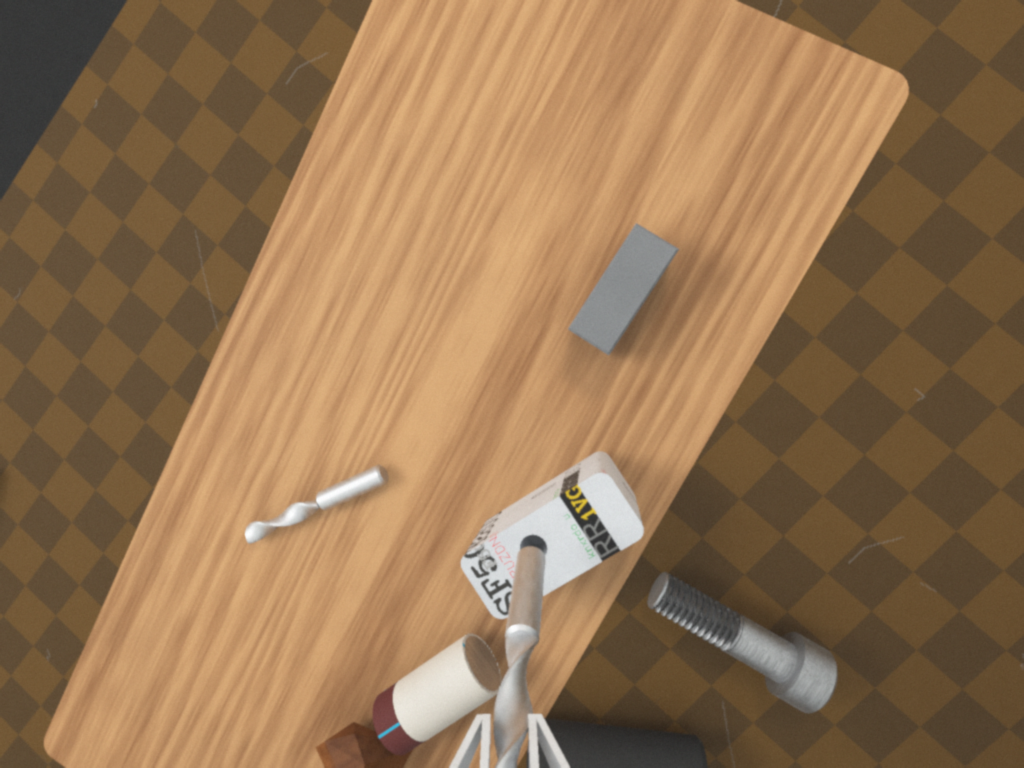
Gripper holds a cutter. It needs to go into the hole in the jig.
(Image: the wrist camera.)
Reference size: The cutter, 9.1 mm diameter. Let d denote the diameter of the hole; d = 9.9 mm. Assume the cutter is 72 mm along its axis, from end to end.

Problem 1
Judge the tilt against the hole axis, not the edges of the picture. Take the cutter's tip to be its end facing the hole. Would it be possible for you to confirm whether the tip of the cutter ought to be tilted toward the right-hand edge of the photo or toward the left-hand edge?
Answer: It ought to be tilted toward the right-hand edge.

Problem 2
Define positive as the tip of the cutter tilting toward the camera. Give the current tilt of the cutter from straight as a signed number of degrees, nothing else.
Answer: 19

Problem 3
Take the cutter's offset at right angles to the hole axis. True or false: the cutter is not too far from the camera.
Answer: True

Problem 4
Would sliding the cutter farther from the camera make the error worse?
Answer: No

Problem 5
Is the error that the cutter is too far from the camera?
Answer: No
